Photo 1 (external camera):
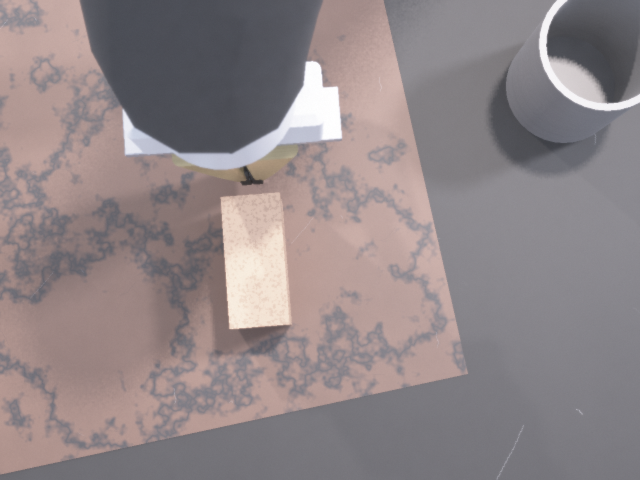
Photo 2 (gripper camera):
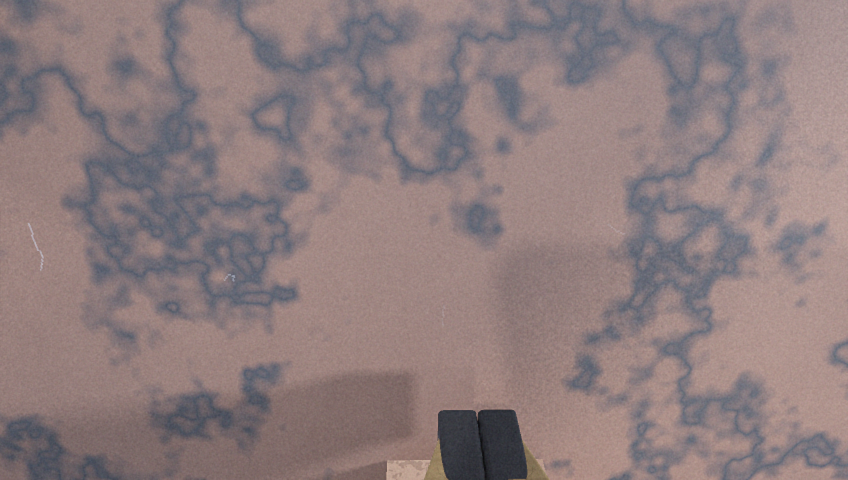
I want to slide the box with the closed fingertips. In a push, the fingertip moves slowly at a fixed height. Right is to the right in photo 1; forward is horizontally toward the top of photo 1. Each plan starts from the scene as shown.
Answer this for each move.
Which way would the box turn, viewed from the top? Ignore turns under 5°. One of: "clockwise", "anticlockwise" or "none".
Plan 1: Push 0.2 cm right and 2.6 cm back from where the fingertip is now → none
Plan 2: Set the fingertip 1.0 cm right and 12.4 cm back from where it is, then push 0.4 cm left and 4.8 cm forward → none
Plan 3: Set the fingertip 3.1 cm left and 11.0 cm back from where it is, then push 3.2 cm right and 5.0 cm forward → anticlockwise
